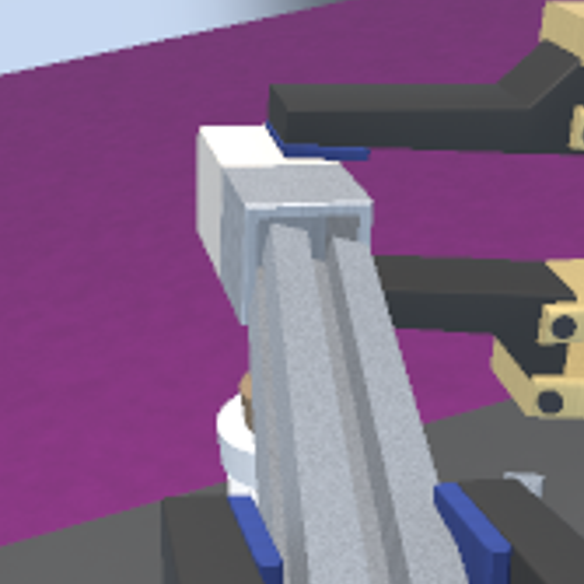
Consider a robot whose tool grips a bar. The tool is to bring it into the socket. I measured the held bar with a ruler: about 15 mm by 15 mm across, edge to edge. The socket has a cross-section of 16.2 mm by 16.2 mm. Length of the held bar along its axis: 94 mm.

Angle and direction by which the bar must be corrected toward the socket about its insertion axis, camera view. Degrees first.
12.0° counterclockwise

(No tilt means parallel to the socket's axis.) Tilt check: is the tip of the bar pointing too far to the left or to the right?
right

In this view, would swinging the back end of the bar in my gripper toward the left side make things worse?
Yes

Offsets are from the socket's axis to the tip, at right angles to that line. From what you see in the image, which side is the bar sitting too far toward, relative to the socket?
The left

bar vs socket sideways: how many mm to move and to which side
2 mm, right

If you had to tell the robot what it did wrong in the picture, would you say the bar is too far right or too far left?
I'd say it's too far left.
